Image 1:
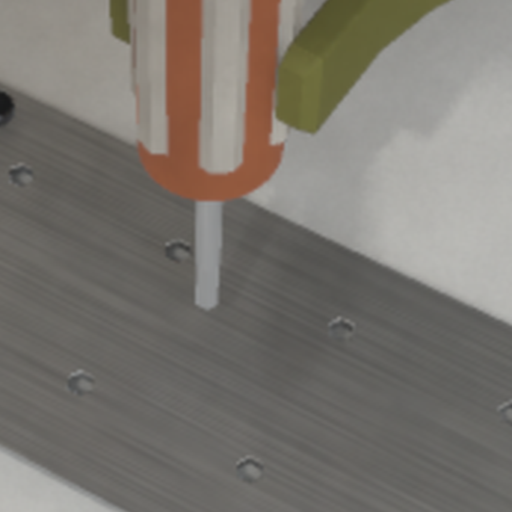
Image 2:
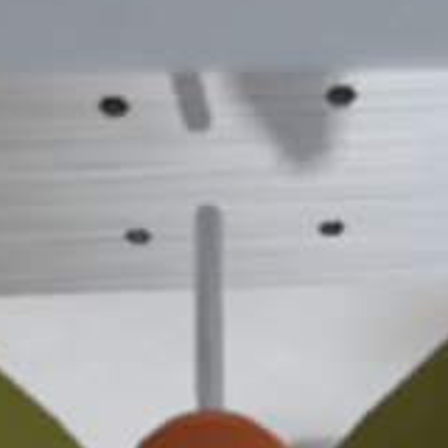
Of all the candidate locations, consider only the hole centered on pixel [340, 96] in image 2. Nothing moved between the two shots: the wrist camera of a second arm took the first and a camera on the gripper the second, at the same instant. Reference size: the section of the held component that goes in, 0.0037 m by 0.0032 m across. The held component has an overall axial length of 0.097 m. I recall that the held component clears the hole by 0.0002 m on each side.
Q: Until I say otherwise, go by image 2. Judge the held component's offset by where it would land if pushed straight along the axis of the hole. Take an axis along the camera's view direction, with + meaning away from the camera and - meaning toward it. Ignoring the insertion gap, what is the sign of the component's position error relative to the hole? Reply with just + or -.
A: +
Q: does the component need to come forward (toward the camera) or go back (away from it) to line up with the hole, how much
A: forward, 10.5 mm
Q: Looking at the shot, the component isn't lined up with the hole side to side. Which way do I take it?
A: Right
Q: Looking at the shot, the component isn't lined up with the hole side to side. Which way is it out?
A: Left
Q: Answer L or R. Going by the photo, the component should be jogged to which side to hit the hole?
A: R
